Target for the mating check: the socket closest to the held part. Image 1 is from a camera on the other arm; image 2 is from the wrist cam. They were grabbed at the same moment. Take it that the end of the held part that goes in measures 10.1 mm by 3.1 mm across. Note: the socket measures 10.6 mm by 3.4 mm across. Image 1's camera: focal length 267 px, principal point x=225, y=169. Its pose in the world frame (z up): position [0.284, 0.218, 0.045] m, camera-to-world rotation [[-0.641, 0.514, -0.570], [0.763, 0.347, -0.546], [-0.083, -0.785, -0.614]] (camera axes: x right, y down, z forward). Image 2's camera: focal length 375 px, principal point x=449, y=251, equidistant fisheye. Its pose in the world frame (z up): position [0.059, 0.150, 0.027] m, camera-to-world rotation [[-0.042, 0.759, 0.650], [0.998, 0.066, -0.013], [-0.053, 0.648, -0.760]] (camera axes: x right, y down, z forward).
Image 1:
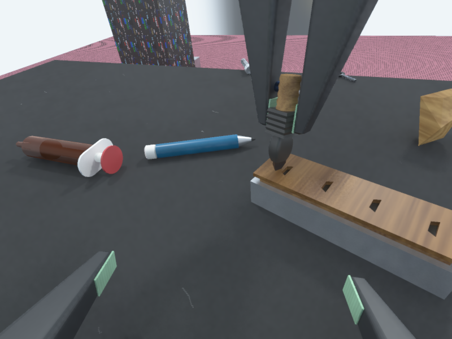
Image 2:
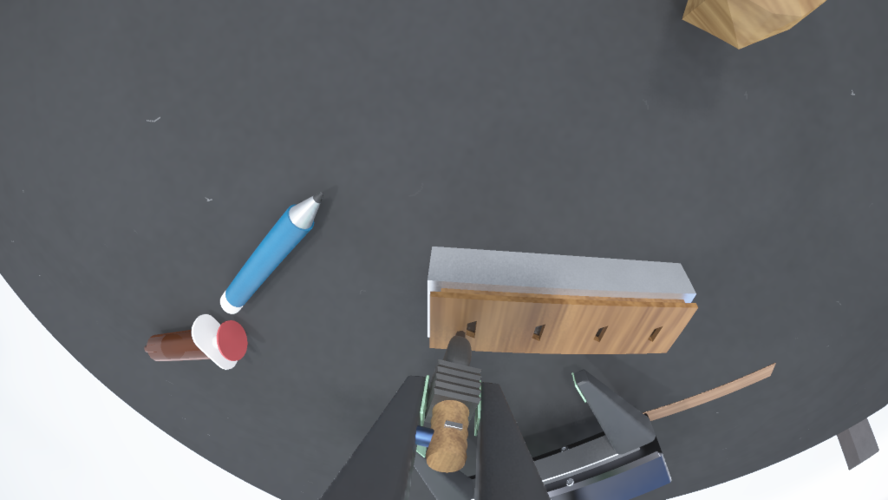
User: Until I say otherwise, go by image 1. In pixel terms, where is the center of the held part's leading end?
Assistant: x=277, y=169
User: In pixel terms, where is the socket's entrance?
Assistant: x=286, y=170
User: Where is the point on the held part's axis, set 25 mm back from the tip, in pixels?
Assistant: x=283, y=129
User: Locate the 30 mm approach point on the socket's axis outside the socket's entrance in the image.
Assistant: x=289, y=126
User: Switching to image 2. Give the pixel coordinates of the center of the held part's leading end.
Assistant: x=458, y=335
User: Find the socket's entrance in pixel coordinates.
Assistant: x=471, y=329
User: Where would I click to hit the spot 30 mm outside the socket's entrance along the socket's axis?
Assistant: x=469, y=403
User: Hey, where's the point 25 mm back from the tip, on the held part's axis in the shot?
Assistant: x=453, y=384
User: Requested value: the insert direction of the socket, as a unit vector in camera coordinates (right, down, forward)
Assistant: [0.05, -0.65, 0.76]
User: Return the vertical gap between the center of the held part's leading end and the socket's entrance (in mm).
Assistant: 0.7
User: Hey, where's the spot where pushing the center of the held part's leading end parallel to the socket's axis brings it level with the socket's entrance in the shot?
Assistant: x=458, y=333
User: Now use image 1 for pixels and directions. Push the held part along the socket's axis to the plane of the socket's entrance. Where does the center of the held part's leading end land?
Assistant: x=277, y=170
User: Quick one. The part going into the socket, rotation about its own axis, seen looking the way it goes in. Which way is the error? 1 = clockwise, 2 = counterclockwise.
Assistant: 1
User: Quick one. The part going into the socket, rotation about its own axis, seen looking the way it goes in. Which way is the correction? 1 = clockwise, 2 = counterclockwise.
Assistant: 2
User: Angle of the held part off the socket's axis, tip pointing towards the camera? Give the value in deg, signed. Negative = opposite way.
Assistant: 13
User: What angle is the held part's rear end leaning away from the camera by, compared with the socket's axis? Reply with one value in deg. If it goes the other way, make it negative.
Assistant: 13
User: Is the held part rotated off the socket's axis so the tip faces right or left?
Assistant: left
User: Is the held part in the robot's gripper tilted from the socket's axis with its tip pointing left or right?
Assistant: left
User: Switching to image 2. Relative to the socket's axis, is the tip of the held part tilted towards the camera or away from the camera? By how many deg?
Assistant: 14° away
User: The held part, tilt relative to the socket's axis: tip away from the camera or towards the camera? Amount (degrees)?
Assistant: 14° away
